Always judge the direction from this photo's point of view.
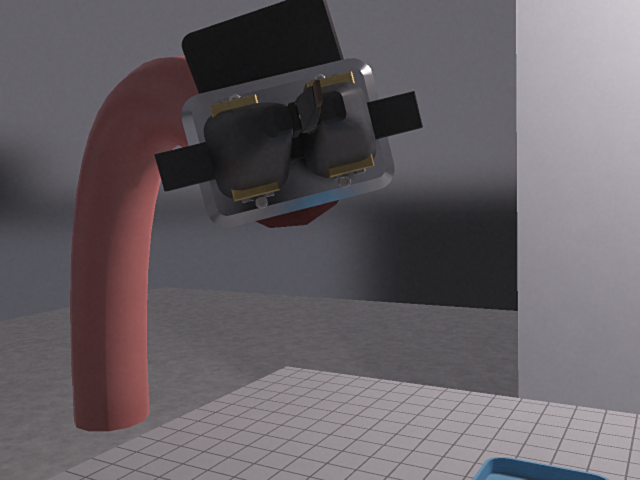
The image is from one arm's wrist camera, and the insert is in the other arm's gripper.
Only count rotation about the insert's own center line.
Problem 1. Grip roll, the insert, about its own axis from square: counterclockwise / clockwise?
Clockwise
